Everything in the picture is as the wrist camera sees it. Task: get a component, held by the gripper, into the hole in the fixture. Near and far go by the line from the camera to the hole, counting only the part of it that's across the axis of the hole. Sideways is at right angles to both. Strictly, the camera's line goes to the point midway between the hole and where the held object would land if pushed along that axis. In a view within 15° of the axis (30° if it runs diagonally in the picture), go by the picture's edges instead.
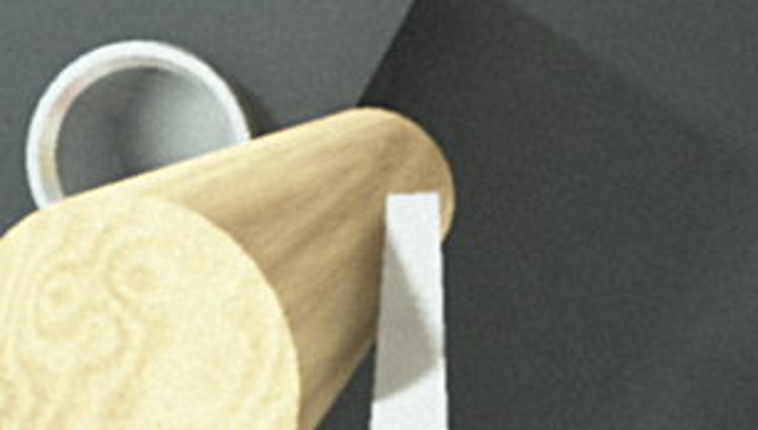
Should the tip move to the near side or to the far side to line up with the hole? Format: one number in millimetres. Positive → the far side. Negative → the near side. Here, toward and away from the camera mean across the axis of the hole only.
31.7

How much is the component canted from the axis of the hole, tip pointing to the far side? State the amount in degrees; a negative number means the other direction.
-5

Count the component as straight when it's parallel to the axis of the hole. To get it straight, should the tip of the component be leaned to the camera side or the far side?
Lean it 5° to the far side.

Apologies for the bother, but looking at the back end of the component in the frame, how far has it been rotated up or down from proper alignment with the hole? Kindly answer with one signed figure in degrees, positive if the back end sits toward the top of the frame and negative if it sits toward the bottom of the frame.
+3°

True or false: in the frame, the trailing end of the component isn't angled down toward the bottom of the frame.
True

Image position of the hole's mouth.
[137, 157]

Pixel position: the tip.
[368, 195]

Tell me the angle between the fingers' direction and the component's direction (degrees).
22

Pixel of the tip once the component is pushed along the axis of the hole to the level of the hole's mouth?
[370, 192]

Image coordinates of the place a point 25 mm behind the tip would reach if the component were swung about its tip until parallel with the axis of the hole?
[343, 228]

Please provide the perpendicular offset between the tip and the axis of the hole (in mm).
40.6
